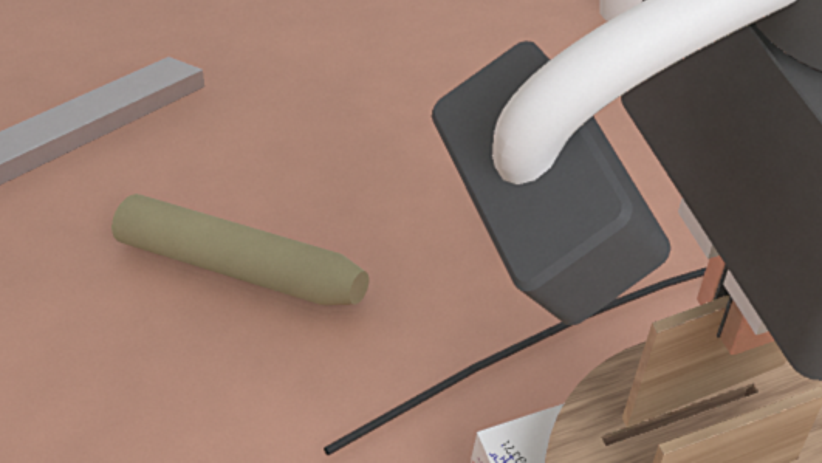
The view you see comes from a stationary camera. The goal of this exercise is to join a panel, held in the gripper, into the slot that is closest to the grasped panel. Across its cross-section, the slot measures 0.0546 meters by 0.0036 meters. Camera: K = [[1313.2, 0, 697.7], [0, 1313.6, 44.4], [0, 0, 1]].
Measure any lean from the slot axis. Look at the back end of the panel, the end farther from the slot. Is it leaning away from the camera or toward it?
Toward it

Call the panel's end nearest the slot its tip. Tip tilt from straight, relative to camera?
7.4° away from the camera.

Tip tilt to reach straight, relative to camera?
7.4° toward the camera.

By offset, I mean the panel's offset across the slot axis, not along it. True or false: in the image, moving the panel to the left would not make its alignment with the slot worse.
True

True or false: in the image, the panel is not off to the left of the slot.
True

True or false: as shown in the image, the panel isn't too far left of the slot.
True

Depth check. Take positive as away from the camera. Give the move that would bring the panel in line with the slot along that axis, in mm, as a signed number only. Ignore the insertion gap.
+1.8
